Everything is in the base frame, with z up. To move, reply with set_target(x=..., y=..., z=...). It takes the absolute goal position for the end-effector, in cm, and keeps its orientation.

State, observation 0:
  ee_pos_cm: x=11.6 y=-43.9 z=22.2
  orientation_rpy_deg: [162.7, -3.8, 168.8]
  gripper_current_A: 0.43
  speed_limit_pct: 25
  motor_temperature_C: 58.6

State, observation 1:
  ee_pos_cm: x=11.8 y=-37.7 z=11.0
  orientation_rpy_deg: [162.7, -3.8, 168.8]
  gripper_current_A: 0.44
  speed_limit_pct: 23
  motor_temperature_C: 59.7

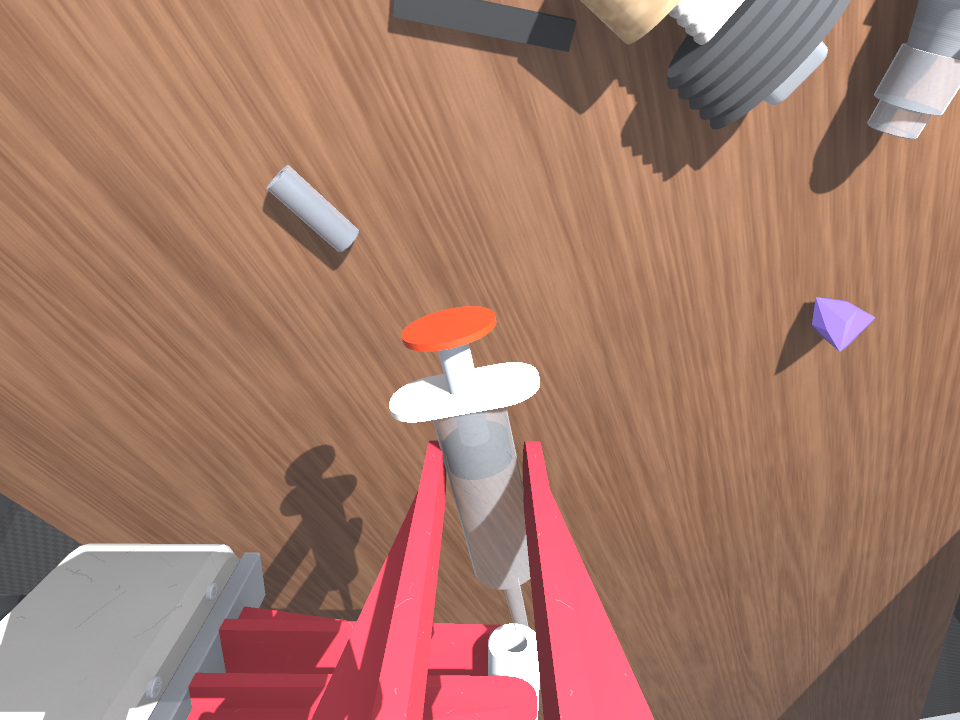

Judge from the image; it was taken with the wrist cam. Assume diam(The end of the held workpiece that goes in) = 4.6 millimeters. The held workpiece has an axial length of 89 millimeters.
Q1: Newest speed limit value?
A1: 23%
